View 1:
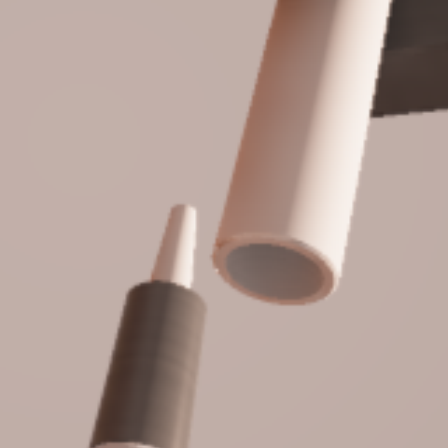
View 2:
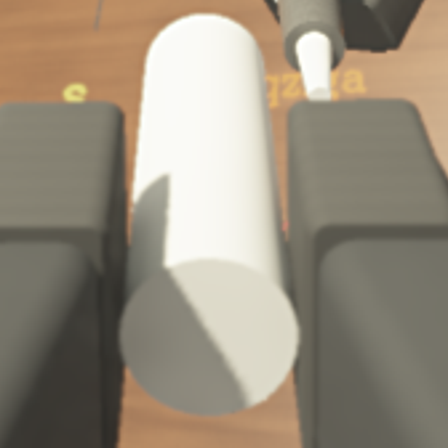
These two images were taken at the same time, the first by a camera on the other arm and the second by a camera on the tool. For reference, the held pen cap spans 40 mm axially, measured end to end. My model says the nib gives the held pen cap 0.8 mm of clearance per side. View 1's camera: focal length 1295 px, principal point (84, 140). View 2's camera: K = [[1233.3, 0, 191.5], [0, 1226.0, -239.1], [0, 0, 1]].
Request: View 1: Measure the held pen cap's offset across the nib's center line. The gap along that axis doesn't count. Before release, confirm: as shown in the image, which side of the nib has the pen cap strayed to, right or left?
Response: Right
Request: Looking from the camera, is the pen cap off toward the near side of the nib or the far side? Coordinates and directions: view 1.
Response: Far side
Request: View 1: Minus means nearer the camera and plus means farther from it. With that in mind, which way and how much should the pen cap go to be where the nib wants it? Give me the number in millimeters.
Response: -8.0 mm
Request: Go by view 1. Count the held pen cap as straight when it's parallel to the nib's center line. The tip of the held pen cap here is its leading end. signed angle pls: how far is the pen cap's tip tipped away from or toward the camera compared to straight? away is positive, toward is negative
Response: +4°
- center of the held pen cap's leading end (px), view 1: (274, 272)
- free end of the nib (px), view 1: (183, 212)
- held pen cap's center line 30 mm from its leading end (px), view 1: (328, 23)
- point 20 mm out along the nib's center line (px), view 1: (215, 44)
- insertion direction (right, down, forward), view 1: [-0.20, 0.74, -0.65]
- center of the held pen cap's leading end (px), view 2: (205, 69)
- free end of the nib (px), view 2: (319, 96)
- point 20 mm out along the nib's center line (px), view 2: (335, 228)
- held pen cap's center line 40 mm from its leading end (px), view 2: (208, 337)
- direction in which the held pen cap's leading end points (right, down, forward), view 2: [0.01, -0.17, 0.98]
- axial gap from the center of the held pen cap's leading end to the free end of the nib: 1.3 mm
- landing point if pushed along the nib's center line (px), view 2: (205, 62)
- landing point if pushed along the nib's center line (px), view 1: (272, 284)
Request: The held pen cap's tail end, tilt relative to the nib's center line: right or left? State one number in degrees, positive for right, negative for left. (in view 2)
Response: 2
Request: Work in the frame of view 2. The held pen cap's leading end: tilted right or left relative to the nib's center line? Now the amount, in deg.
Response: left, 2 degrees
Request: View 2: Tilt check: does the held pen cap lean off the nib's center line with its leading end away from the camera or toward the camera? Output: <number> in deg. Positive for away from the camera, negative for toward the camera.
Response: 6
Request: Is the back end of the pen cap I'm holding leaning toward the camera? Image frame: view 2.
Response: Yes.
